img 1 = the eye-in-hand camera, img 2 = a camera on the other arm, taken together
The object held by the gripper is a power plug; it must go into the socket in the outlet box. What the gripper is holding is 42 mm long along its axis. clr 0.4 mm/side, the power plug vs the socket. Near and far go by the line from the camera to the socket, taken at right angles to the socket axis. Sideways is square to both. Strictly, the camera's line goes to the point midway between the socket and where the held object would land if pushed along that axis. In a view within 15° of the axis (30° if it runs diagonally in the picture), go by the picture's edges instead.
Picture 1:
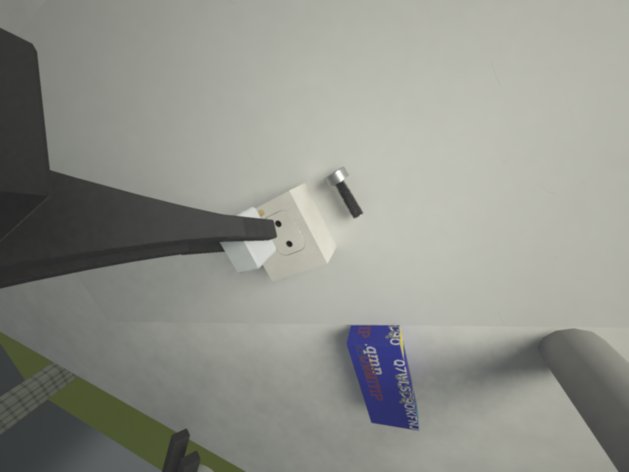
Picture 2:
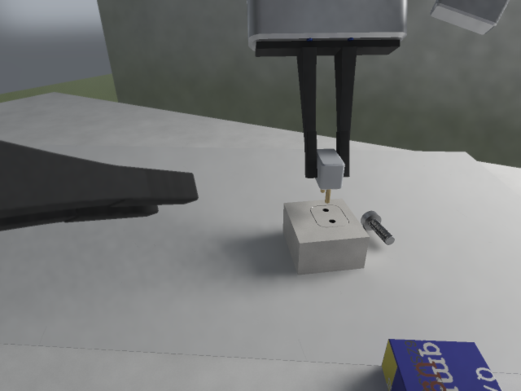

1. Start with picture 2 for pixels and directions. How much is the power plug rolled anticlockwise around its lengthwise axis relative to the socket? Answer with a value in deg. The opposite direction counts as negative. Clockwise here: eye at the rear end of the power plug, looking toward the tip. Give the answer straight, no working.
-4

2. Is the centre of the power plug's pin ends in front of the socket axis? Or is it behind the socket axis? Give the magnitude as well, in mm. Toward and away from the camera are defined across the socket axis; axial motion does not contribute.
Behind, 13 mm

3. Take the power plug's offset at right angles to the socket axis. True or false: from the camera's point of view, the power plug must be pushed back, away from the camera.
False

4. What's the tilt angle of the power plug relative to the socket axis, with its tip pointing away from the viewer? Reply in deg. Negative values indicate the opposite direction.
2
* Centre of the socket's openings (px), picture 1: (283, 233)
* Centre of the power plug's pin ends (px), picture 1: (268, 223)
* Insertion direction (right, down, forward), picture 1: [0.31, -0.38, 0.87]
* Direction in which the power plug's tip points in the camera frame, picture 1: [0.30, -0.40, 0.86]
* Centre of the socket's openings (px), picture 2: (328, 215)
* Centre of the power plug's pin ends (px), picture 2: (324, 197)
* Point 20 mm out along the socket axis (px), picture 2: (331, 196)
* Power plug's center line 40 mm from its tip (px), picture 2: (328, 157)
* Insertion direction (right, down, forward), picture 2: [0.01, 0.87, 0.48]
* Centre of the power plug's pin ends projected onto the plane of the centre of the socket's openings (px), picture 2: (323, 207)
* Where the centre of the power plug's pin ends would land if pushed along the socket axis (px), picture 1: (274, 218)
